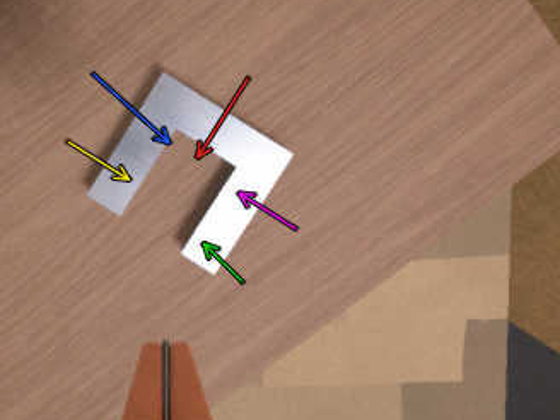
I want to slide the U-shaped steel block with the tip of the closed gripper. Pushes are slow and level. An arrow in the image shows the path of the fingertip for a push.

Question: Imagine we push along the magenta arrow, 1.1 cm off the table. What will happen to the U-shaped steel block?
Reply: It slides along with almost no turn.
